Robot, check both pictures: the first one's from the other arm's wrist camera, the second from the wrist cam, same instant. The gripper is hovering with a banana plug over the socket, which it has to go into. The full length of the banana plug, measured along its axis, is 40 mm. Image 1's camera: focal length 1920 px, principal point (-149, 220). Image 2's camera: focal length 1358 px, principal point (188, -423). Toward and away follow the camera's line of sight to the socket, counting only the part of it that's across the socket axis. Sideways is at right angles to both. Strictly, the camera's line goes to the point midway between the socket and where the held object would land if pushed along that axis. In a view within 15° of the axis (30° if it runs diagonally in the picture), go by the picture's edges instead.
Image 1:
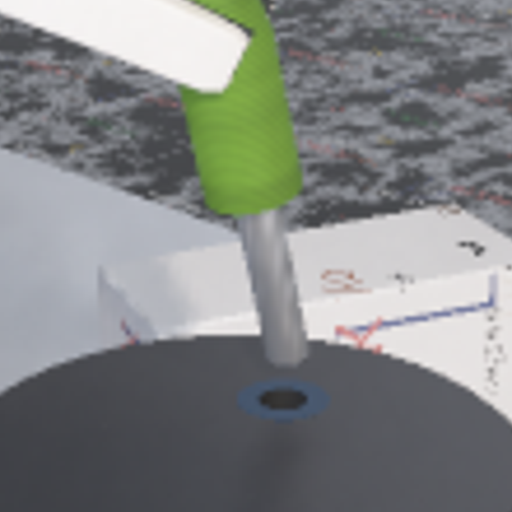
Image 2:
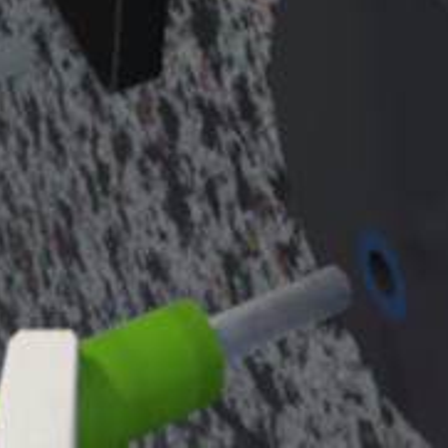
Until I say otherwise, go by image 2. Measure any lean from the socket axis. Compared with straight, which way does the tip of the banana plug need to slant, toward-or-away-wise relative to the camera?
Toward the camera
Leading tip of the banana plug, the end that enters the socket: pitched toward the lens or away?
Away
